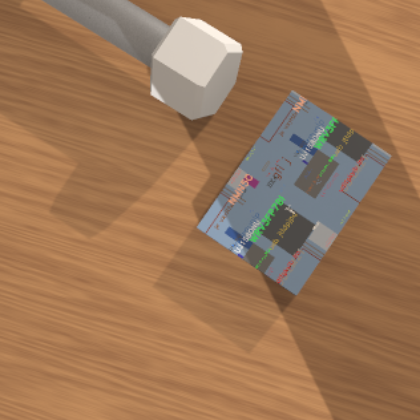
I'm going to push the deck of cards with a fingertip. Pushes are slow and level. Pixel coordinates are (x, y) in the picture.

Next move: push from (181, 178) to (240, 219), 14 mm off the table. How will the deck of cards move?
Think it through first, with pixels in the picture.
In the picture, it goes mostly right.
The center of mass is at (294, 194).
The push's line passes below the center of mass.
Pushing right, below the center of mass, turns it counterclockwise.
Answer: It slides, and turns counterclockwise by about 20° (seen from above).
